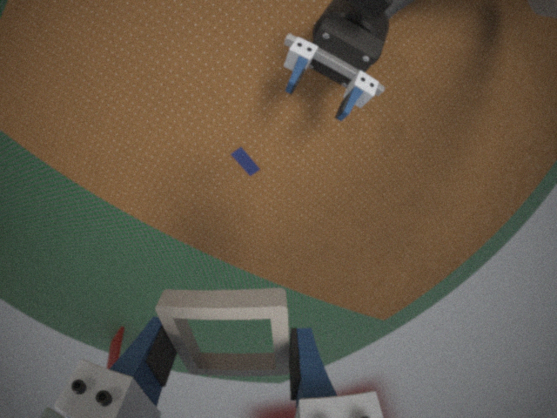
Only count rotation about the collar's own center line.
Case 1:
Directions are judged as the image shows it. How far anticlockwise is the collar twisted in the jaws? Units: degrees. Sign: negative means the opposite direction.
4
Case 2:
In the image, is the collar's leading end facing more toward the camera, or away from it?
Away
